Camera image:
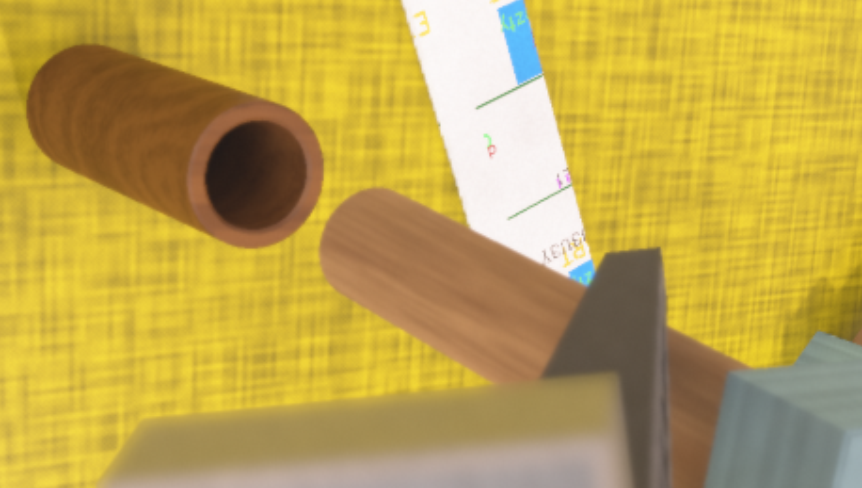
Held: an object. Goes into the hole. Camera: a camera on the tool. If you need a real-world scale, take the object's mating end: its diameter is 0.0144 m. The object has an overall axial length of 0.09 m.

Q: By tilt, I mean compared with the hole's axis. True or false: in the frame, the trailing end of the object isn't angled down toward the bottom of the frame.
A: False
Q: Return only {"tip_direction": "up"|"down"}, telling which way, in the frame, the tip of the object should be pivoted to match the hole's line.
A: {"tip_direction": "down"}
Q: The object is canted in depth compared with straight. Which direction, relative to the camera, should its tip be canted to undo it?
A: Away from the camera
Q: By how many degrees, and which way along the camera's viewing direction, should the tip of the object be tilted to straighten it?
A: 3° away from the camera
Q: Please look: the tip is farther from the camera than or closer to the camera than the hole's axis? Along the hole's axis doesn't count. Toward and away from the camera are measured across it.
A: Farther
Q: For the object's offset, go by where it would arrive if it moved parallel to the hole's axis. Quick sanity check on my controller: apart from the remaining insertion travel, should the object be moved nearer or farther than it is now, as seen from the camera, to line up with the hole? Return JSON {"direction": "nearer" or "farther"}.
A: {"direction": "nearer"}
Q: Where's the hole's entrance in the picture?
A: (259, 176)
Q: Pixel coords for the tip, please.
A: (370, 243)
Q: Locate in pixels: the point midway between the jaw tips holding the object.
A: (648, 371)
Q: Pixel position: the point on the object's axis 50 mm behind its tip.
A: (623, 380)
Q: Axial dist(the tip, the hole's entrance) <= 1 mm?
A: No
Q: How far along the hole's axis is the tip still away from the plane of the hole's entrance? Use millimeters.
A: 28 mm
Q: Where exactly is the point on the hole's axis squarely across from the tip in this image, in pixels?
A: (368, 220)
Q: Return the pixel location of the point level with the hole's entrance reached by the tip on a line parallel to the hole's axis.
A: (261, 198)
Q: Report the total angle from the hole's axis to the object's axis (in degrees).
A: 4°
